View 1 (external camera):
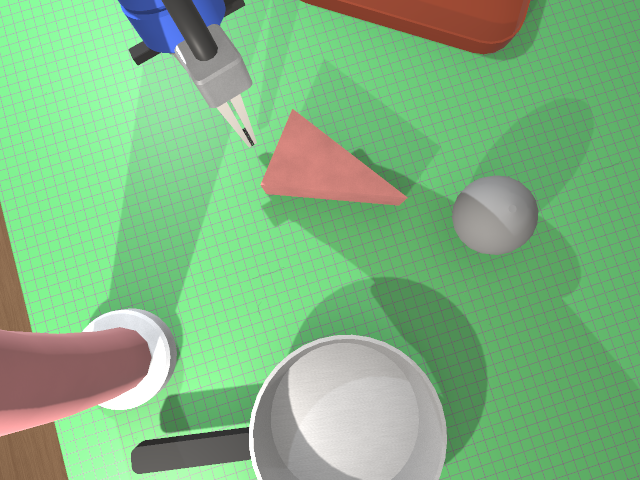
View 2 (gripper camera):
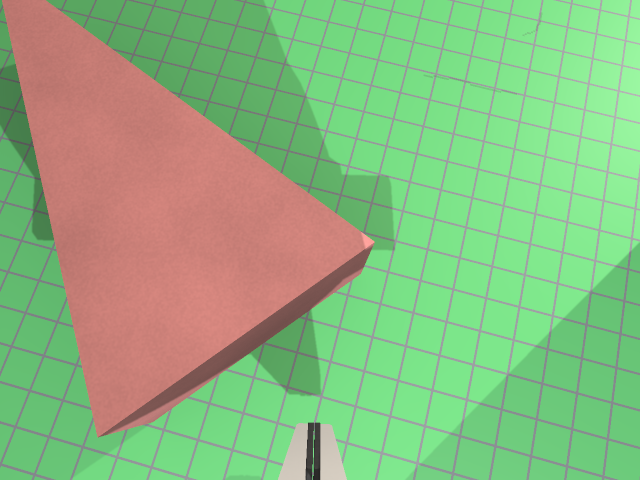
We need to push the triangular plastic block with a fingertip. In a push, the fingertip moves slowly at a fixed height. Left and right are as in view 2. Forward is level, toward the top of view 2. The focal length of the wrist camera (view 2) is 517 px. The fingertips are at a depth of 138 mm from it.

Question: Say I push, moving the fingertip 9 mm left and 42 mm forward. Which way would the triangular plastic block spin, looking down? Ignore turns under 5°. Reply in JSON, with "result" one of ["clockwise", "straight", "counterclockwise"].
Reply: {"result": "counterclockwise"}

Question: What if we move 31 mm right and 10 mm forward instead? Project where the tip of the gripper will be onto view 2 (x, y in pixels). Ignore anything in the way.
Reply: (428, 392)

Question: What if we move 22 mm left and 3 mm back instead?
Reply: (229, 442)
